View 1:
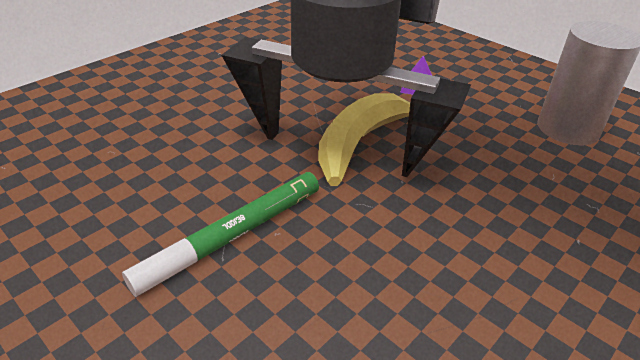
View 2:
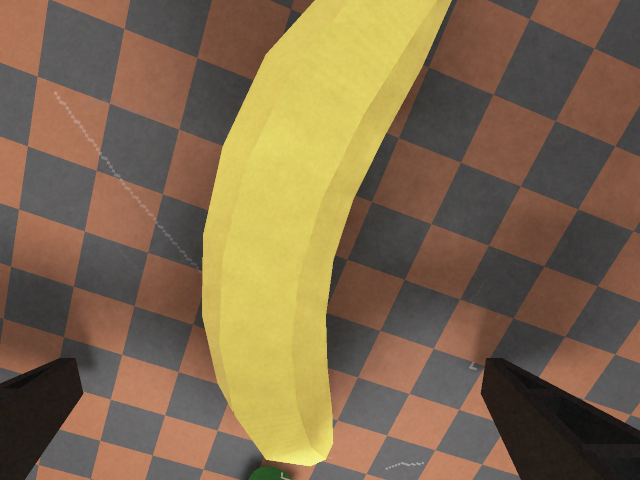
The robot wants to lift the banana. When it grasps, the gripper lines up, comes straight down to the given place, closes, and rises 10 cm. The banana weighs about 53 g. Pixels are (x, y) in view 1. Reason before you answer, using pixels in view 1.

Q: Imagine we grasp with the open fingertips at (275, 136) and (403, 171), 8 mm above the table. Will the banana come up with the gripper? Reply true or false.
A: Way in: clear.
The fingers overlap it by 17 mm from their tips.
Width at the pads: 29 mm
Once gripped, the pads press on it about 5° from head-on.
Weight: about 53 g
Center of mass: (358, 126), 35 mm horizontally from the middle of where it's gripped
The pads can hold that.
Answer: true
